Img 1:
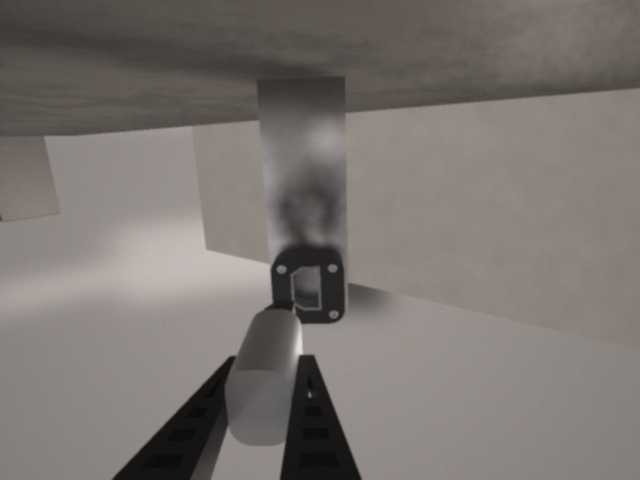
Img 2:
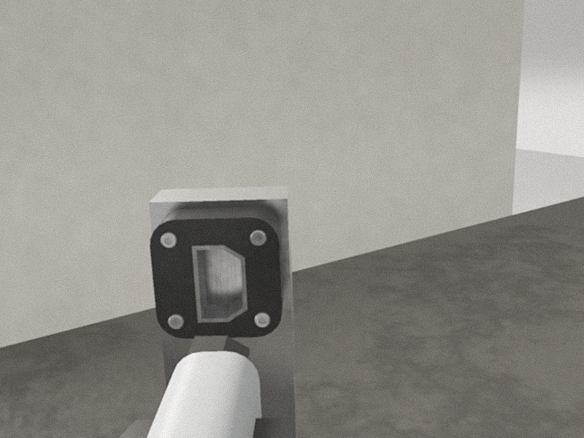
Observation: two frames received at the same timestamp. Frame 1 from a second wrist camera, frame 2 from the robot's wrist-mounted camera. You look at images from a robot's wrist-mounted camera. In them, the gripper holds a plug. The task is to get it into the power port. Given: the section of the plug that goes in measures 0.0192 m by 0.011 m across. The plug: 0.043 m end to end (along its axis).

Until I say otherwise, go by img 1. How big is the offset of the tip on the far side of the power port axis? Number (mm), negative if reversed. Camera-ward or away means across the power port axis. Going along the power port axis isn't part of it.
-3
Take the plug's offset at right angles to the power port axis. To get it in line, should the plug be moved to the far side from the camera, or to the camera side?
To the far side from the camera, 3 mm.
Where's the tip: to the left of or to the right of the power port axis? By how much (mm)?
7 mm left
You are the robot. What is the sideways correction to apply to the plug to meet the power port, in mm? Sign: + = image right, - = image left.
+7 mm
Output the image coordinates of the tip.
(280, 325)
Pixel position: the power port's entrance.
(306, 288)
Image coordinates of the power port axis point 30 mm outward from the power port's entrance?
(301, 318)
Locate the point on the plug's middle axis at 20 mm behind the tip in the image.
(272, 356)
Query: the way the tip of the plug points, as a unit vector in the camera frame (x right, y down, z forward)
[0.02, -0.26, 0.97]
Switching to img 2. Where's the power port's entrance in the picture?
(220, 284)
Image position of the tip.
(224, 377)
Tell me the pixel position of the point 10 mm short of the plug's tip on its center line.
(218, 403)
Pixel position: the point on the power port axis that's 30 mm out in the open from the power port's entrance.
(203, 331)
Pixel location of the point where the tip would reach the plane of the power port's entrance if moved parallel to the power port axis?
(244, 298)
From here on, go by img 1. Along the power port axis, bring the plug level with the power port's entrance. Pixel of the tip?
(292, 280)
